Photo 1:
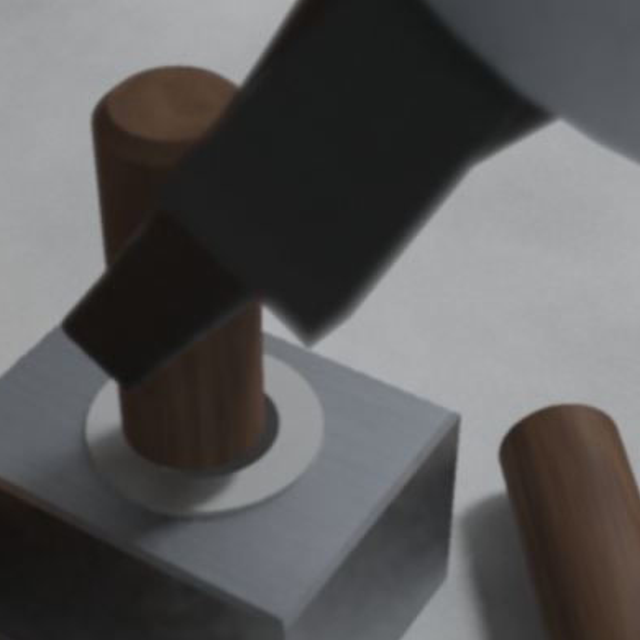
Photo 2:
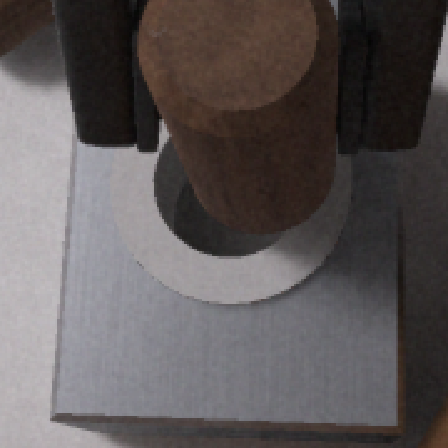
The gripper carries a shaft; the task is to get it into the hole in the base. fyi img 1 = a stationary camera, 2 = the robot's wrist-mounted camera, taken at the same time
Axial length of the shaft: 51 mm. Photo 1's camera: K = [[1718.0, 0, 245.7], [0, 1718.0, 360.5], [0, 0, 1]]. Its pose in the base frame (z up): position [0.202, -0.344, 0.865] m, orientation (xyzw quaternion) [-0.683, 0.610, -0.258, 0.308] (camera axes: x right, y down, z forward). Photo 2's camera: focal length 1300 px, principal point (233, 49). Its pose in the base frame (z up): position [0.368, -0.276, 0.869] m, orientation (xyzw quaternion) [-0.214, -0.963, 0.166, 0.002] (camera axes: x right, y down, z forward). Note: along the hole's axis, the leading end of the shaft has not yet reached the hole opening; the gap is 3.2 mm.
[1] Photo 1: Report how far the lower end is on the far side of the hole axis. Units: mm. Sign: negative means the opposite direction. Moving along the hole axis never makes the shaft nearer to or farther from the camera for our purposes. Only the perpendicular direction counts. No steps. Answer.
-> -4.2
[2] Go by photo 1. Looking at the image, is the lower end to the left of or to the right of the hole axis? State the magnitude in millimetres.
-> 1.5 mm left
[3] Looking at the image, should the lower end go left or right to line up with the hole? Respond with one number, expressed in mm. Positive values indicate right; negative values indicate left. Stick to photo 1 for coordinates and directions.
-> 1.5
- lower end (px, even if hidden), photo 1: (193, 429)
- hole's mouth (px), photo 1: (204, 423)
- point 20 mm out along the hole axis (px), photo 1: (198, 309)
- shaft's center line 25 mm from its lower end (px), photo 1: (184, 281)
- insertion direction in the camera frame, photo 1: [0.02, 0.74, 0.68]
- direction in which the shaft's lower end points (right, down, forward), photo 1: [0.02, 0.74, 0.68]
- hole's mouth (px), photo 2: (230, 180)
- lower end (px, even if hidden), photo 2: (262, 165)
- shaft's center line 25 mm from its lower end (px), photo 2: (251, 111)
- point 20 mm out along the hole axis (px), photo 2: (218, 141)
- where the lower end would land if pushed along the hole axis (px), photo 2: (263, 171)
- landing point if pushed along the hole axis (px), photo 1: (194, 446)
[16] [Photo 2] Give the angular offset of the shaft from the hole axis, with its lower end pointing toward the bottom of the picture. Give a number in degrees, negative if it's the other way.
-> 0.0
